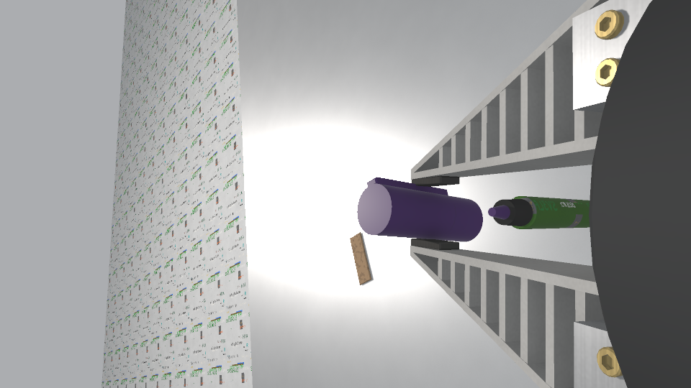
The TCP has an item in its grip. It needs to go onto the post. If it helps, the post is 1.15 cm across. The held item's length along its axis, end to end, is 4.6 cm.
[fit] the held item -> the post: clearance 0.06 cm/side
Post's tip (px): (491, 212)
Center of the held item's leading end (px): (464, 220)
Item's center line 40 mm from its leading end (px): (388, 211)
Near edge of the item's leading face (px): (483, 220)
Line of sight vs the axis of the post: 32.3 degrees
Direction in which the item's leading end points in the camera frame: [0.78, 0.11, 0.61]
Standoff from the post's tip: 12.1 mm
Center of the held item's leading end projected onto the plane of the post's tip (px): (483, 220)
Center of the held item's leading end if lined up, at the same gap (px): (473, 211)
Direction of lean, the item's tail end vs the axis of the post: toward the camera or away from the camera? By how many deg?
Away, 1.7 degrees
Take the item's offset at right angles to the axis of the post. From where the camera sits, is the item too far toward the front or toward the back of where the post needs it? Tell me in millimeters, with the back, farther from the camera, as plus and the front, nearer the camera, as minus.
+3.9 mm
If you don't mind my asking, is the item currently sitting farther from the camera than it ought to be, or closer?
farther
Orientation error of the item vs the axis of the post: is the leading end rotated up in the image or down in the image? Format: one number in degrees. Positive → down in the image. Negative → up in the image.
+4.4
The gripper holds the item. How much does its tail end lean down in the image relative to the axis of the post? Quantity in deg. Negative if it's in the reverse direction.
-4.4
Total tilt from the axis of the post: 4.7 degrees
